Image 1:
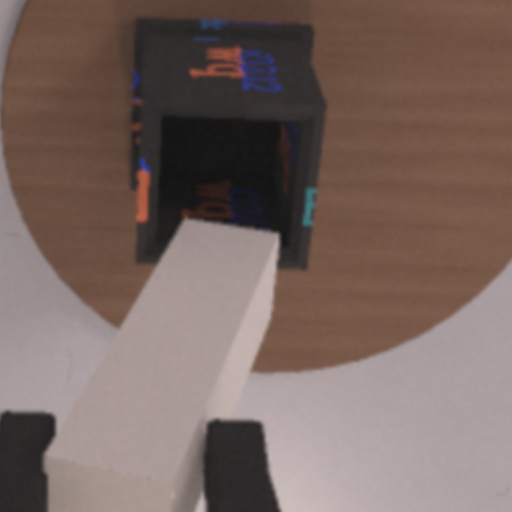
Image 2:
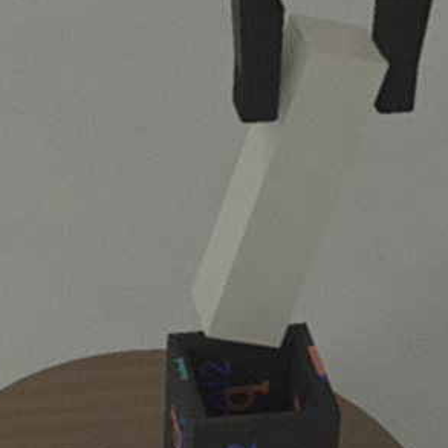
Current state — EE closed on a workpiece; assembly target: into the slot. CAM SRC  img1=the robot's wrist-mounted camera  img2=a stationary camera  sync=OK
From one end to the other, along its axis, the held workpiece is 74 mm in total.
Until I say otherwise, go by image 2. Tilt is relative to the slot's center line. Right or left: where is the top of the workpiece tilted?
right

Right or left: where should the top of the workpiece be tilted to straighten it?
left

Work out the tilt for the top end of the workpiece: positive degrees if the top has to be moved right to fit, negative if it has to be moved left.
-15°

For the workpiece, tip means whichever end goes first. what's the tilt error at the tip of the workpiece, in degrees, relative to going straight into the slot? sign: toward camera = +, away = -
+5°

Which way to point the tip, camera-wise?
Away from the camera.

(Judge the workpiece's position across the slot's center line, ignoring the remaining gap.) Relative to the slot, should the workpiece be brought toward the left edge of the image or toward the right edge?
It should be brought toward the right edge.

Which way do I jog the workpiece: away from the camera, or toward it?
toward

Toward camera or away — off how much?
14 mm away from the camera.

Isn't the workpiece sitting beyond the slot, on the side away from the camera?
Yes
